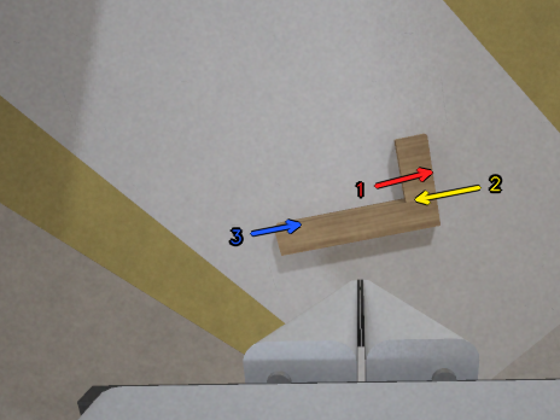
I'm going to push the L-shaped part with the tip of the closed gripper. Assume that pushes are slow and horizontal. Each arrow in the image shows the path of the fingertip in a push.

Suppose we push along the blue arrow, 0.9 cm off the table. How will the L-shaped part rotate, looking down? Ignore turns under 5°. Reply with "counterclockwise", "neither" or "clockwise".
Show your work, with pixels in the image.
The push goes from [252, 233] to [298, 224].
In the image, it goes mostly right.
The center of mass is at [372, 209].
The push's line passes through the center of mass.
Pushing right, through the center of mass, slides it with almost no turn.
Answer: neither
